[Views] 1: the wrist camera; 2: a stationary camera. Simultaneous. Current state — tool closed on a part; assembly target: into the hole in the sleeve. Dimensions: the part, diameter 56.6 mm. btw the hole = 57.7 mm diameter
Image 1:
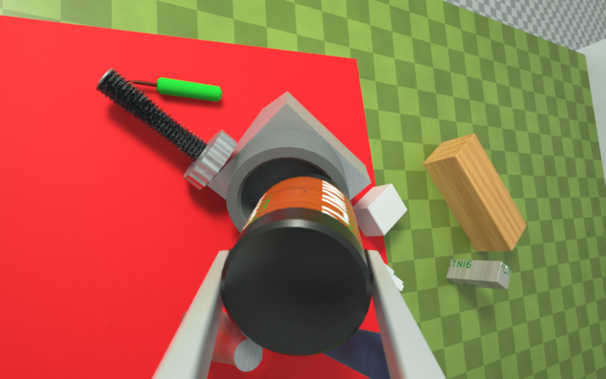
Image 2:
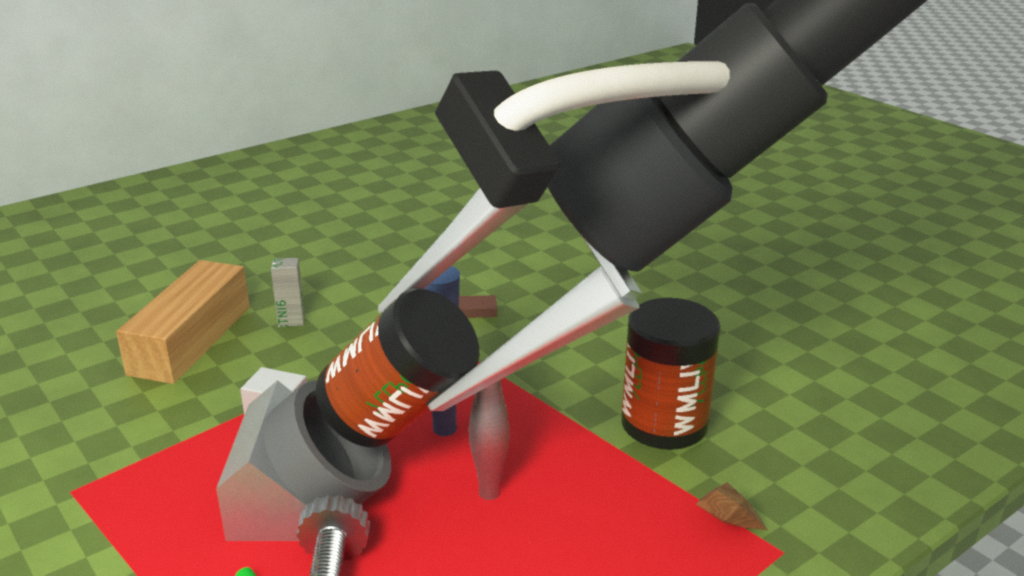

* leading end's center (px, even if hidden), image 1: (305, 220)
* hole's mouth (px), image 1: (287, 203)
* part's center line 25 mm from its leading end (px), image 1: (302, 236)
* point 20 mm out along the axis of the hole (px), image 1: (287, 222)
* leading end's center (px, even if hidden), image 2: (357, 404)
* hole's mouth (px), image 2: (344, 434)
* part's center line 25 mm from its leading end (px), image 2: (381, 383)
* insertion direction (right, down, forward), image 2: [-0.73, 0.59, 0.33]
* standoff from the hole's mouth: 15 mm
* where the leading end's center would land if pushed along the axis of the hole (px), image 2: (339, 419)
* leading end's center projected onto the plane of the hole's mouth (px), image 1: (304, 206)

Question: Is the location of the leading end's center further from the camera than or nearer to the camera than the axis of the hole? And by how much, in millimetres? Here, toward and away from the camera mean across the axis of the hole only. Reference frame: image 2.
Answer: further, 6 mm

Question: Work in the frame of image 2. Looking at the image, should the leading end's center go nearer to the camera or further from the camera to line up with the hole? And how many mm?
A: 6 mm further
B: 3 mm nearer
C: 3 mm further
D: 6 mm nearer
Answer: D

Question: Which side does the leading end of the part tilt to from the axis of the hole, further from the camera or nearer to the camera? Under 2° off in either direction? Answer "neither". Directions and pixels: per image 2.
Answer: further

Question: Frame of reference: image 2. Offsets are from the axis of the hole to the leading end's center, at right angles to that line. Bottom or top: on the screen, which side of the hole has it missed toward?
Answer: top

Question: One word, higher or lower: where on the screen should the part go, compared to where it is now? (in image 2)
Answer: lower
